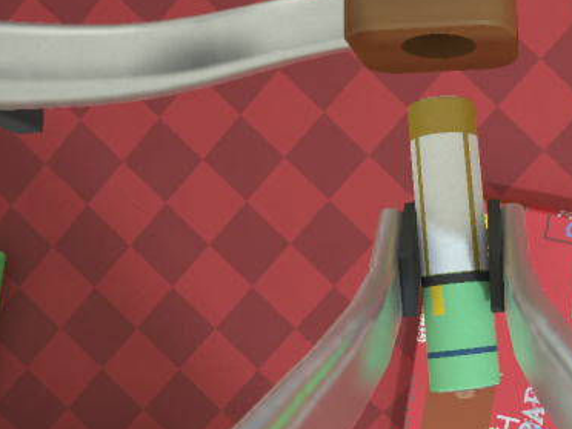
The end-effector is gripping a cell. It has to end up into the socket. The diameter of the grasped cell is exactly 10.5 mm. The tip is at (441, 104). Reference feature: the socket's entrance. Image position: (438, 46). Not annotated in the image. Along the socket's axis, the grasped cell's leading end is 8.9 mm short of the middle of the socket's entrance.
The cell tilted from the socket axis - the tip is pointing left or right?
left
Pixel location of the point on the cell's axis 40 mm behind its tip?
(463, 361)
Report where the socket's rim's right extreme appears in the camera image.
(476, 46)
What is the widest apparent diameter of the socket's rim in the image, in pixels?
75 px
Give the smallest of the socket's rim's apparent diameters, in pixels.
25 px
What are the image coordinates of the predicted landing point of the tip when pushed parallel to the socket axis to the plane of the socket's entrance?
(439, 50)
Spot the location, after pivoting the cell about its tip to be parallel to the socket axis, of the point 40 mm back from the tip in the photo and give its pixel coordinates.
(448, 362)
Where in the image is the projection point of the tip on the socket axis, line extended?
(440, 101)
